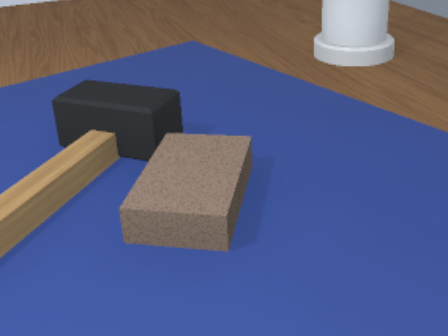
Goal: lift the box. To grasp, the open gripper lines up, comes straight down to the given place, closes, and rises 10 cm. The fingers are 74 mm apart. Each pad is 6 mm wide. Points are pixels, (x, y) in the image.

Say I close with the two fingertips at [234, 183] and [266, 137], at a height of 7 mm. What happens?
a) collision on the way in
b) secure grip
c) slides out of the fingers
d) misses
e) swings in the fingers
a
